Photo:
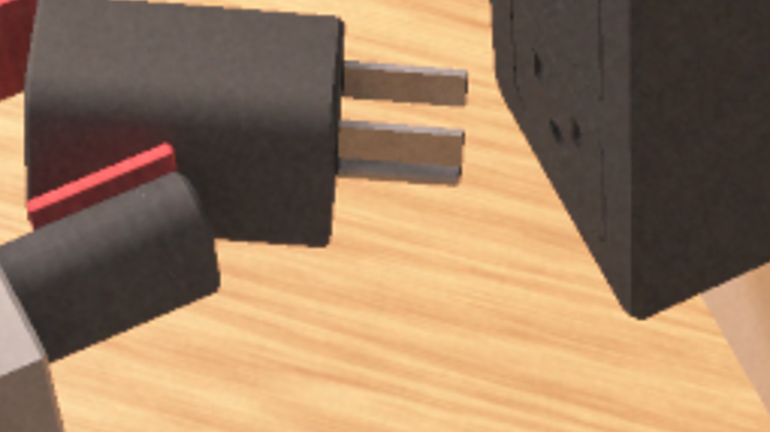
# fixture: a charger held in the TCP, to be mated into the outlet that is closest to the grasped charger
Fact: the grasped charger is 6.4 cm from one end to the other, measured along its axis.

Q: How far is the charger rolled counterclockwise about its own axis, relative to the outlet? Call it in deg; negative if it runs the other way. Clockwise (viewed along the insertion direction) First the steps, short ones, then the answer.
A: Across its tip, its midline runs from (460, 182) to (467, 103)
Matched to the outlet, that would run from (461, 170) to (466, 115)
So it's rolled about 16° counterclockwise
So: +16
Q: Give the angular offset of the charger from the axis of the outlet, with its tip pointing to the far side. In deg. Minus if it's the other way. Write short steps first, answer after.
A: If it were straight, the charger would be seen about 79° from end-on
It's seen about 89° from end-on
Its rear end leans 89 - 79 = 10° to the far side, so its tip points to the near side
So: -10
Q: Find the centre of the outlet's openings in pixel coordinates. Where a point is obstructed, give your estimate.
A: (558, 118)
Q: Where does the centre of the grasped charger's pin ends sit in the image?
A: (463, 143)
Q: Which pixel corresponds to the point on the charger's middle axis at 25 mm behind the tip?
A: (296, 130)
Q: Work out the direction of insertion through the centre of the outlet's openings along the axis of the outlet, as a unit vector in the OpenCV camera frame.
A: [0.89, -0.42, 0.18]
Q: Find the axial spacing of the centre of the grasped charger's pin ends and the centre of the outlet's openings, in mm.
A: 15.5
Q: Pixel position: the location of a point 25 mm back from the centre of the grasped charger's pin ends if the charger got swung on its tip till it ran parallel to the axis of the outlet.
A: (312, 210)
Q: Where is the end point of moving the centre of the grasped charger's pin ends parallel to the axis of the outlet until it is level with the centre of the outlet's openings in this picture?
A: (556, 101)
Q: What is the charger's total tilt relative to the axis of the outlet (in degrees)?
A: 30
